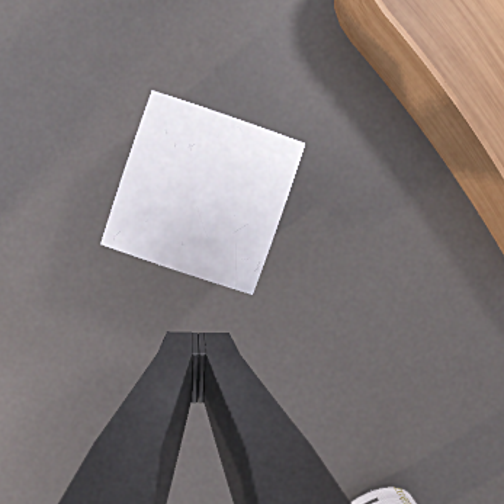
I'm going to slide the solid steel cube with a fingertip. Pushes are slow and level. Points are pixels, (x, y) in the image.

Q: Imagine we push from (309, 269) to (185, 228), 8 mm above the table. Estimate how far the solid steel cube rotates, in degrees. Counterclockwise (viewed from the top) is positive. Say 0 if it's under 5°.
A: -49
